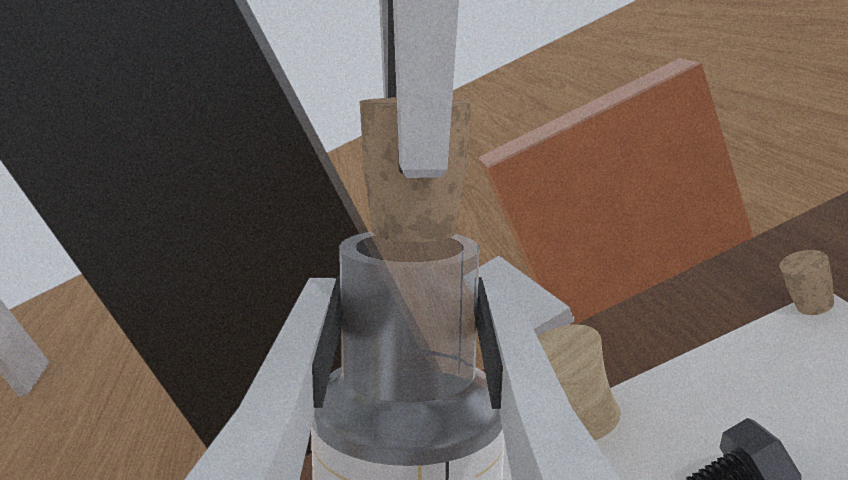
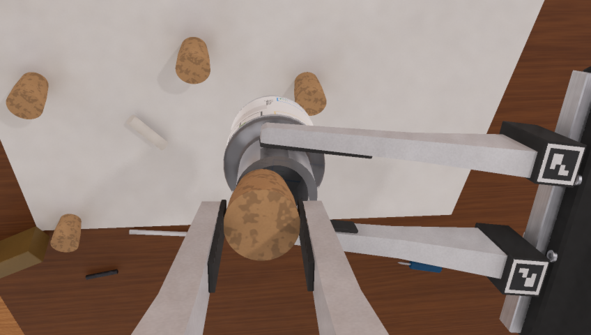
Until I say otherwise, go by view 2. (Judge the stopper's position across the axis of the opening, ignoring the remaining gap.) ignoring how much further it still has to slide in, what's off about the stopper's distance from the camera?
it's too close
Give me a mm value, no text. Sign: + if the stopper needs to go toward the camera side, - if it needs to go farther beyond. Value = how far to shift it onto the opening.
-1.8
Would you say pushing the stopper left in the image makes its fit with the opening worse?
Yes
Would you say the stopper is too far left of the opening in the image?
Yes
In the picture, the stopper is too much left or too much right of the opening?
Too much left
